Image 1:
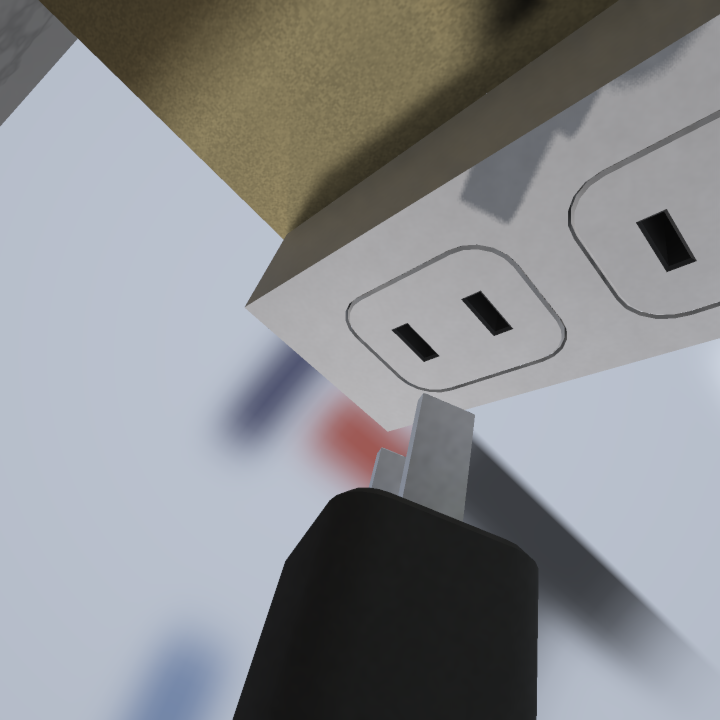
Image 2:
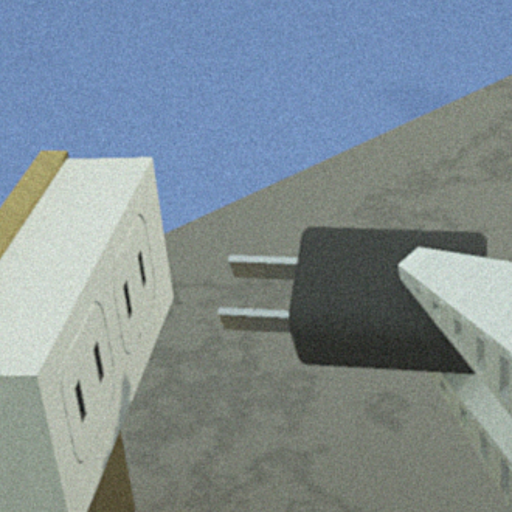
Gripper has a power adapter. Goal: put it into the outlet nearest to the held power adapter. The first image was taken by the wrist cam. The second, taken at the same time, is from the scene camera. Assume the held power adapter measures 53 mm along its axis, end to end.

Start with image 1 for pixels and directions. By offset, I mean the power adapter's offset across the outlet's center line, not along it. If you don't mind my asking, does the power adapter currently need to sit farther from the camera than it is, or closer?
farther

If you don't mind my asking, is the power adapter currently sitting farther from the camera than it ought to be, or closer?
closer

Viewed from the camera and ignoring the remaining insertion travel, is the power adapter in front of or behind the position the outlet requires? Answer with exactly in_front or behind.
in_front

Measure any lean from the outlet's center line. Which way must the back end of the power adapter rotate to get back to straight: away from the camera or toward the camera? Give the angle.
Away from the camera, 3°

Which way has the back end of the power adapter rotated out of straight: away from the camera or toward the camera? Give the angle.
Toward the camera, 3°

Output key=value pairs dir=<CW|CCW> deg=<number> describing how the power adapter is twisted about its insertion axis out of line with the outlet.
dir=CCW deg=28

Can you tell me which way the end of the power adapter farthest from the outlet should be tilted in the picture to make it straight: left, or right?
Left
